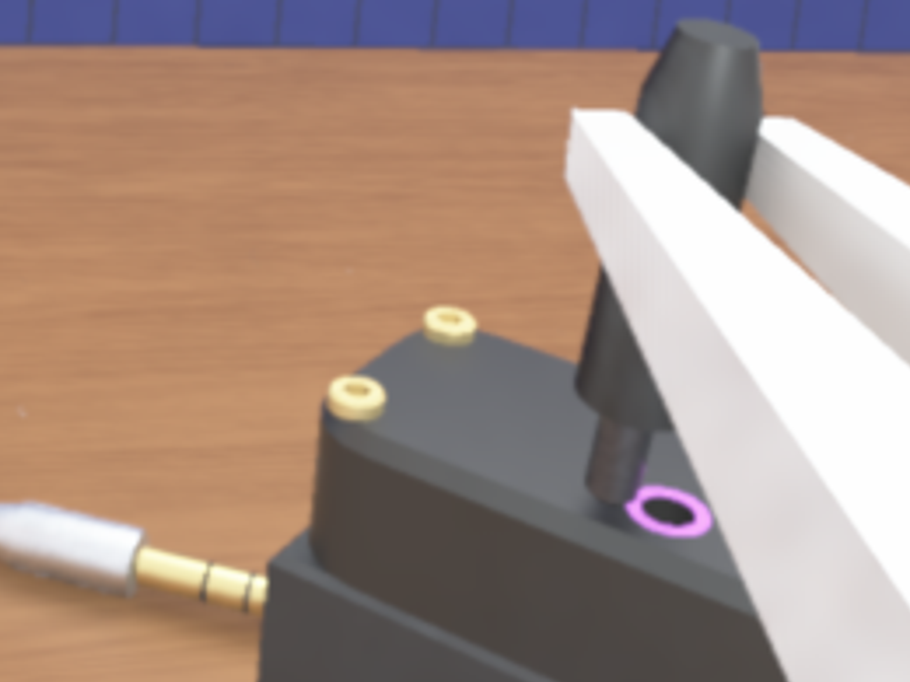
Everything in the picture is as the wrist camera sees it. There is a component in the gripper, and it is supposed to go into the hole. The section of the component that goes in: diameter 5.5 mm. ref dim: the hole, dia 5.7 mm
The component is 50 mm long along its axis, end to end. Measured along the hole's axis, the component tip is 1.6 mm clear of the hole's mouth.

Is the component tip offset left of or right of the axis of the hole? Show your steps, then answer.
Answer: Tip at x=609, y=494, hole at x=668, y=511
Gap along the axis ≈ 1.6 mm
Pushed straight in, it lands at x=607, y=509
Its miss has a component of 60.7 px left
Scale that way ≈ 10.34 px/mm
Offset = 60.7 / 10.34 = 5.9 mm
So: Left

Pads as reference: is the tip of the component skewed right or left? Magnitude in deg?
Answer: 4° left

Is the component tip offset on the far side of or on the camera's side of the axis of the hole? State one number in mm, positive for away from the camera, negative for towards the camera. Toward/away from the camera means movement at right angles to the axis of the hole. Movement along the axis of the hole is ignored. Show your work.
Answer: Tip at x=609, y=494, hole at x=668, y=511
Gap along the axis ≈ 1.6 mm
Pushed straight in, it lands at x=607, y=509
Its miss has a component of 11.4 px towards the camera
Scale that way ≈ 5.26 px/mm
Offset = 11.4 / 5.26 = 2.2 mm
So: -2.2

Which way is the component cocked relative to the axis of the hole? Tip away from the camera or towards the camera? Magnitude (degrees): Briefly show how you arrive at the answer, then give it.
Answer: Tip at x=609, y=494
30 mm back along its center line: x=673, y=223
If it were straight, that would be at x=645, y=213
The difference has a component of 2.7 px towards the camera
At about 3.76 px/mm, that's 2.7 / 3.76 = 0.7 mm
Its upper end leans asin(0.7 / 30) = 1° that way, so its tip points away from the camera
So: 1° away

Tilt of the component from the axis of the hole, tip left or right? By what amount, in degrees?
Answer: 5° left

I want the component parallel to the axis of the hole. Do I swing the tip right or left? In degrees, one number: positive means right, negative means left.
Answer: 5

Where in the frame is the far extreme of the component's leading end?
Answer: x=611, y=484

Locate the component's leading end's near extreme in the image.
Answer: x=607, y=505

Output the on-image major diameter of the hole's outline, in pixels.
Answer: 59

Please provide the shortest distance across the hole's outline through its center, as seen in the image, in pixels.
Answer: 29

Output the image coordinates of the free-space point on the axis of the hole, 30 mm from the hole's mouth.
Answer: x=705, y=232

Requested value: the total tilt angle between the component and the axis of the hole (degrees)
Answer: 5
